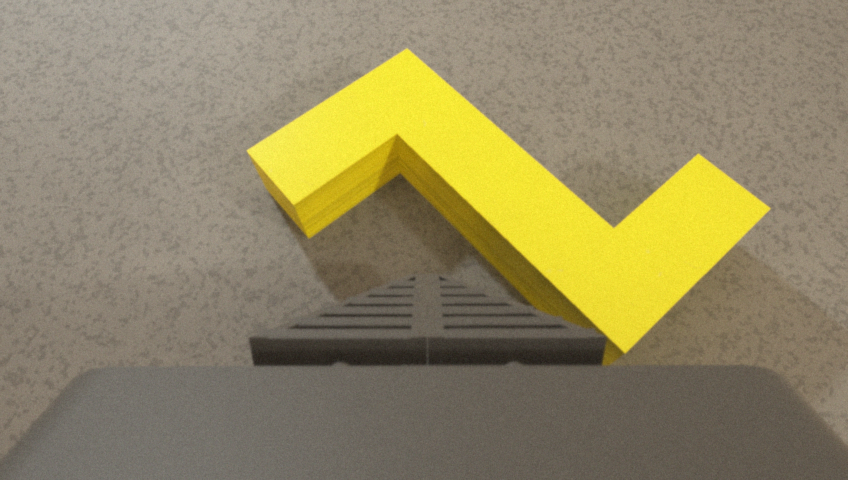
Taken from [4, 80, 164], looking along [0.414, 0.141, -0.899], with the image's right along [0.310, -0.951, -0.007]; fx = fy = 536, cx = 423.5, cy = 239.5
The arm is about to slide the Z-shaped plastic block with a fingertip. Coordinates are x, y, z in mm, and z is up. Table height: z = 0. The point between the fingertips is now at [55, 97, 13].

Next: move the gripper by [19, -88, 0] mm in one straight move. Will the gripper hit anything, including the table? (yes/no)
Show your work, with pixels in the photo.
Path of the gripper's tip: [427, 299] to [738, 327]
Height above the table: 13 mm to 13 mm
After 30 mm, a finger hits the Z-shaped plastic block at [559, 288].
Answer: yes
